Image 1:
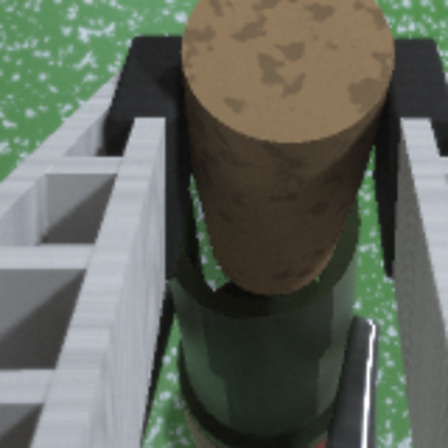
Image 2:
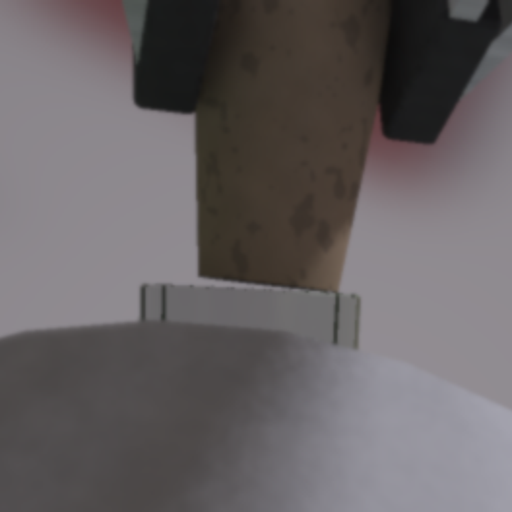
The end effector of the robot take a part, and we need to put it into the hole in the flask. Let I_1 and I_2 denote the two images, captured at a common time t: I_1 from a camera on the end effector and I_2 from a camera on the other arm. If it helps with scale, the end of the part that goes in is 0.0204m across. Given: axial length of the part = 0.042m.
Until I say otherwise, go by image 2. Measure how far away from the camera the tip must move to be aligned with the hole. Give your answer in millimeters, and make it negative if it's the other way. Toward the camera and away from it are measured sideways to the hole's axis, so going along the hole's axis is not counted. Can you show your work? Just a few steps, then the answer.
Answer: Image 2: tip at [268, 284], hole at [251, 289]
Image 1: tip at [273, 231], hole at [261, 217]
Let g be the gap along the axis, d the offset away from image 2's camera, and s the offset to the right in image 2
s ≈ 1.9 mm
In image 2 it looks 0.6 mm out along the axis: 1.0 g - 0.01 d = 0.6
In image 1 it looks -1.7 mm out along the axis: 0.44 g + 0.86 d - 0.26 s = -1.7
Solving: g = 0.6 mm, d = -1.7 mm
So: 1.7
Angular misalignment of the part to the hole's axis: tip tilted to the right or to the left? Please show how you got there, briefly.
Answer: Tip at [268, 284]
20 mm back along its center line: [285, 99]
If it were straight, that would be at [275, 98]
The difference has a component of 10.7 px to the right
At about 9.06 px/mm, that's 10.7 / 9.06 = 1.2 mm
Its rear end leans asin(1.2 / 20) = 3° that way, so its tip points to the left
So: Left
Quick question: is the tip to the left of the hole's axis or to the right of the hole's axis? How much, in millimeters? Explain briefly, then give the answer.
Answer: Tip at [268, 284], hole at [251, 289]
Gap along the axis ≈ 0.6 mm
Pushed straight in, it lands at [268, 289]
Its miss has a component of 16.8 px to the right
Scale that way ≈ 8.65 px/mm
Offset = 16.8 / 8.65 = 1.9 mm
So: Right, 1.9 mm
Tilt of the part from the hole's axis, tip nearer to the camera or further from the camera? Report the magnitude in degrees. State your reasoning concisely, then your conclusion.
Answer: Tip at [268, 284]
20 mm back along its center line: [285, 99]
If it were straight, that would be at [275, 98]
The difference has a component of 0.3 px further from the camera
At about 1.78 px/mm, that's 0.3 / 1.78 = 0.2 mm
Its rear end leans asin(0.2 / 20) = 1° that way, so its tip points nearer to the camera
So: Nearer, 1°
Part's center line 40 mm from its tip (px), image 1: [288, 54]
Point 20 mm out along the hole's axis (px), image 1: [256, 138]
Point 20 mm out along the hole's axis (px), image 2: [257, 106]
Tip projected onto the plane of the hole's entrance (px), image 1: [273, 233]
